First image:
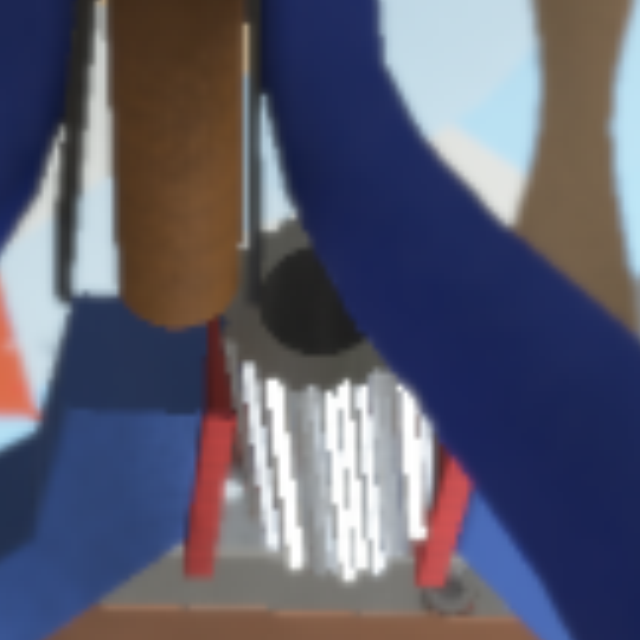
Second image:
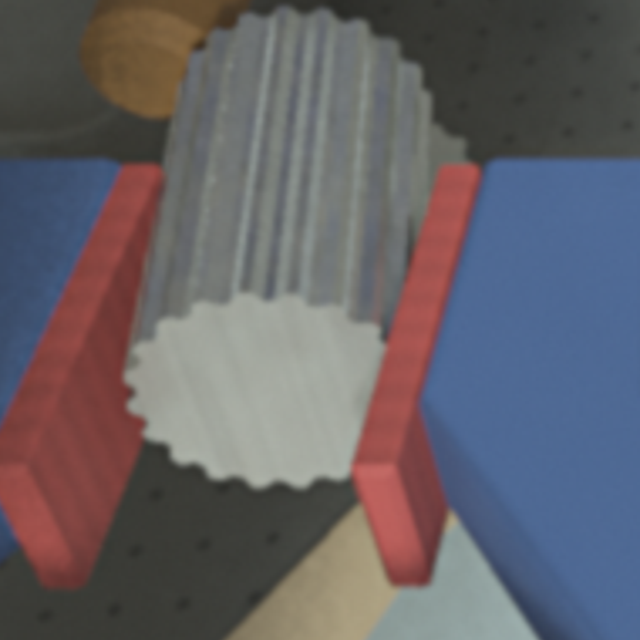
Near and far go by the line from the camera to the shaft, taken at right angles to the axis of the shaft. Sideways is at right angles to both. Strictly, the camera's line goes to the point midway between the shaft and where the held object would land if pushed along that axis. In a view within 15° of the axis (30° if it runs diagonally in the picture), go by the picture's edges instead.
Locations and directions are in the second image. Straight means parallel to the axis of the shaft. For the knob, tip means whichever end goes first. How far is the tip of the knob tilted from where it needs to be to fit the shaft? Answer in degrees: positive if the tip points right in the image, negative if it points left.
-5°
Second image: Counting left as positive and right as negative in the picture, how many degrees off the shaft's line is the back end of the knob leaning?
-5°
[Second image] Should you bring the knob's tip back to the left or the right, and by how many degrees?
The right, 5°
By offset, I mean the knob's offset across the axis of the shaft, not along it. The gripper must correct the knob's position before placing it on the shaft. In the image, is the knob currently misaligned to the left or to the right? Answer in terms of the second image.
To the right
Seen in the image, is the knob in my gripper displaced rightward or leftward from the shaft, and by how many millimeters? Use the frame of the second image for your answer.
Rightward, 8.9 mm
